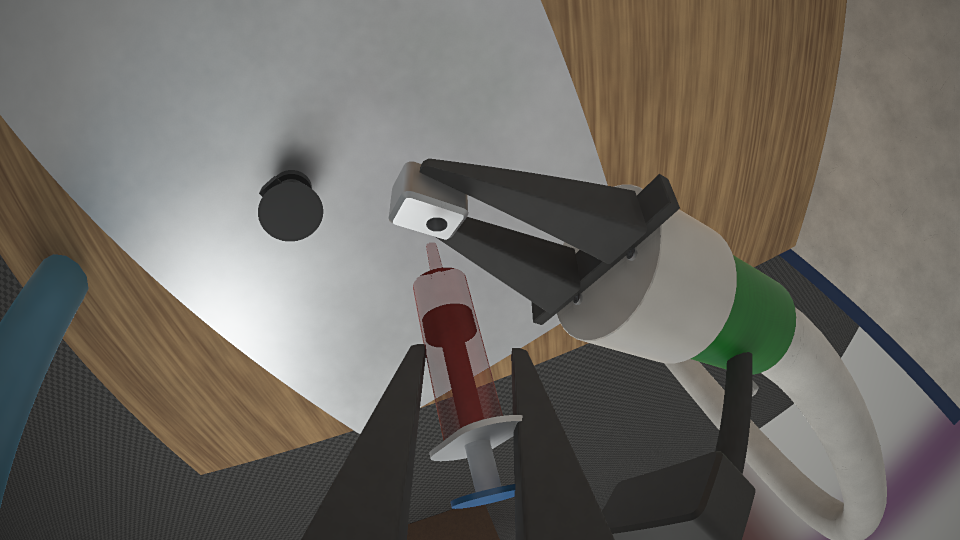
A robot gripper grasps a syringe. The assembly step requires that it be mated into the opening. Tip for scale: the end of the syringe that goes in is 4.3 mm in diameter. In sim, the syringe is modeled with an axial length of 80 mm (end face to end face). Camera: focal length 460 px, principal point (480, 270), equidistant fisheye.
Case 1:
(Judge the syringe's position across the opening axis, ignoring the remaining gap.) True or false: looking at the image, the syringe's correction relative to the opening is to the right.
True
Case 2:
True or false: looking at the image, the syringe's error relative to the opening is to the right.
False
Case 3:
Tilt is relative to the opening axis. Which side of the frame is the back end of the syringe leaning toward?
Right
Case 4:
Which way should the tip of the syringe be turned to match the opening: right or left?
Right
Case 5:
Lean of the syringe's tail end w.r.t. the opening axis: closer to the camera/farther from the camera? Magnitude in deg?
Farther, 1°
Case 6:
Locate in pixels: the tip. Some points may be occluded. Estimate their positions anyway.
(431, 245)
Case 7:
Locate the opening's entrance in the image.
(436, 224)
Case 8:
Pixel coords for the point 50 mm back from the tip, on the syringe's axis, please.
(464, 391)
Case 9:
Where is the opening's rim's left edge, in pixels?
(426, 224)
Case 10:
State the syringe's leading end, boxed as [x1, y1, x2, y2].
[426, 242, 436, 249]
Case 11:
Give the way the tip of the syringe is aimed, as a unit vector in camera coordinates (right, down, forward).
[-0.23, -0.80, 0.55]
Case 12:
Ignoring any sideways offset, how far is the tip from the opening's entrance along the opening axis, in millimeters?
9 mm
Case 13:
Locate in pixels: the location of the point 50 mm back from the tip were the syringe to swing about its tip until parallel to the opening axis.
(429, 393)
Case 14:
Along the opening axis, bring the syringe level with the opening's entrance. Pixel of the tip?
(431, 224)
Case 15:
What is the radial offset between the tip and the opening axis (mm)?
2 mm
